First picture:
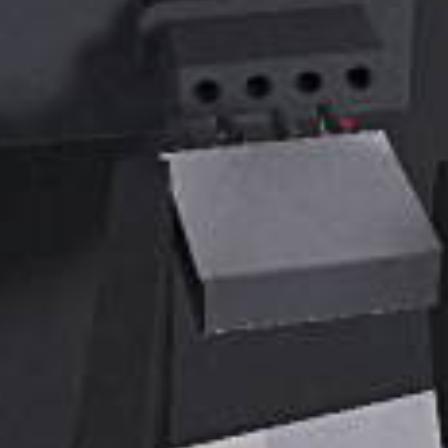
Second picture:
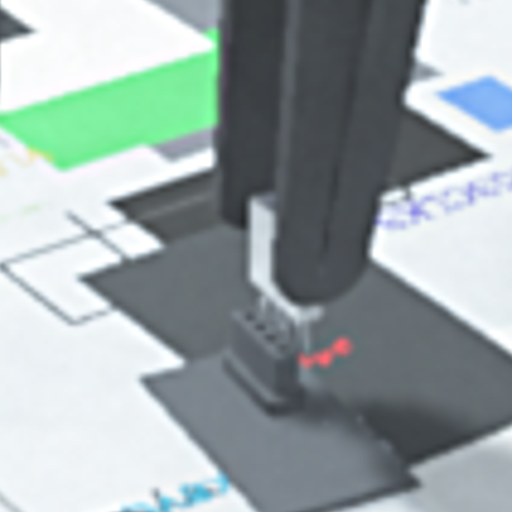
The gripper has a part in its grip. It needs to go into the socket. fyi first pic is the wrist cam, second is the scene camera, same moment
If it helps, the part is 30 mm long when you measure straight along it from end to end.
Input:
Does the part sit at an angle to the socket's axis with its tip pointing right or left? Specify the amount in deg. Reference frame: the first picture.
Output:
1° left
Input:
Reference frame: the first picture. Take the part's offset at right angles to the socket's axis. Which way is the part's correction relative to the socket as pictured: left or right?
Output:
Right
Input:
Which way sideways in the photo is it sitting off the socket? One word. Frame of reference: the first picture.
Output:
left
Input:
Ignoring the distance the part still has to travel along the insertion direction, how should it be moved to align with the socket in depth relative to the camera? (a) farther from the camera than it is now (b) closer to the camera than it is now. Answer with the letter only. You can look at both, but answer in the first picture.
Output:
b
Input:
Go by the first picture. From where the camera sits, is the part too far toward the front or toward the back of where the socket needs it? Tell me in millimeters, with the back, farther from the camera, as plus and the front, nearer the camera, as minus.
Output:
+1.9 mm
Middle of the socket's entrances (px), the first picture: (282,86)
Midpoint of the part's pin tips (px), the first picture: (251,117)
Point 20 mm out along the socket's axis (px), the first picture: (326,195)
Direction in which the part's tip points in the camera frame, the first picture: [-0.20, -0.56, 0.80]
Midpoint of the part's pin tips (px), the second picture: (284,334)
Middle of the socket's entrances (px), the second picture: (265,332)
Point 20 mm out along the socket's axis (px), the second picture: (268,254)
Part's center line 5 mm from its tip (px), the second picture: (285,315)
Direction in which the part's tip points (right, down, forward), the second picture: [-0.01, 0.86, 0.52]
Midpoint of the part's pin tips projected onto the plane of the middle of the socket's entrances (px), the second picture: (284,335)
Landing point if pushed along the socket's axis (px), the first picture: (250,116)
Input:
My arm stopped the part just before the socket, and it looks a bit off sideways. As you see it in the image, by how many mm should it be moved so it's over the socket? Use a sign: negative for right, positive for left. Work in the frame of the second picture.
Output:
+4.2 mm
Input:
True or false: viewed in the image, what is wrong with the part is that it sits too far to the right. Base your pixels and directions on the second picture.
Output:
True
